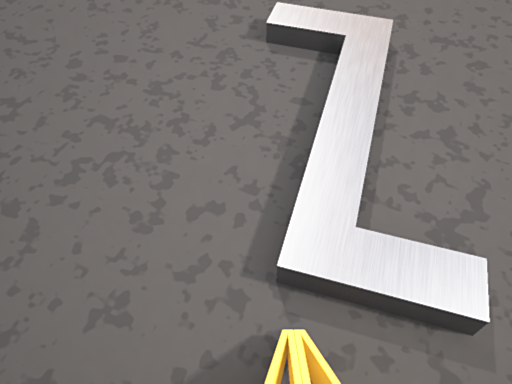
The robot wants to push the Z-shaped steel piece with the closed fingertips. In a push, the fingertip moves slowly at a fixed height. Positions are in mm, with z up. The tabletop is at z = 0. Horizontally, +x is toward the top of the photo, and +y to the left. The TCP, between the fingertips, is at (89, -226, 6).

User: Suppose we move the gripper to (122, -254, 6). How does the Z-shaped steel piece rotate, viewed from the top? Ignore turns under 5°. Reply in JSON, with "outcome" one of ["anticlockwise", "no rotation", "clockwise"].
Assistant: {"outcome": "anticlockwise"}

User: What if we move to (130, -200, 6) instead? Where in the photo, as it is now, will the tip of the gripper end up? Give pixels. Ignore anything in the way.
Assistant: (207, 215)

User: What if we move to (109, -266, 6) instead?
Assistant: (421, 274)

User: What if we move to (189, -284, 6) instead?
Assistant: (419, 99)

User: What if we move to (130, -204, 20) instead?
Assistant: (216, 189)

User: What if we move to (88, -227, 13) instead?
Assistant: (300, 335)

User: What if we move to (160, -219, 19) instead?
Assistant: (262, 121)

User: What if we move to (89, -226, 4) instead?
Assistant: (292, 342)
